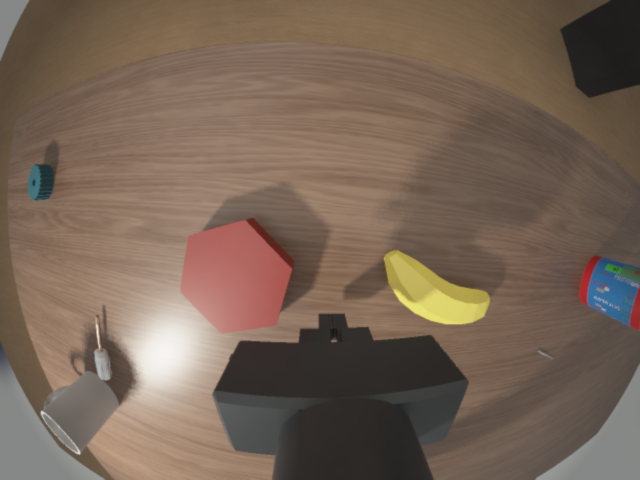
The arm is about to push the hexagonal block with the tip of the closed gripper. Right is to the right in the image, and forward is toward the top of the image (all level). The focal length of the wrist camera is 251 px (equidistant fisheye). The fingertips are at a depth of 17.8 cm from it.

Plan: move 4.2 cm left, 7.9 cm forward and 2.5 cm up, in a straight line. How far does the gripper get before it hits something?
All the way

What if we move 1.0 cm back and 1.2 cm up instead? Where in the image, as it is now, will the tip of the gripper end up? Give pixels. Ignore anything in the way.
(332, 338)

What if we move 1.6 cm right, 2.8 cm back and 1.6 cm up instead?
(353, 361)
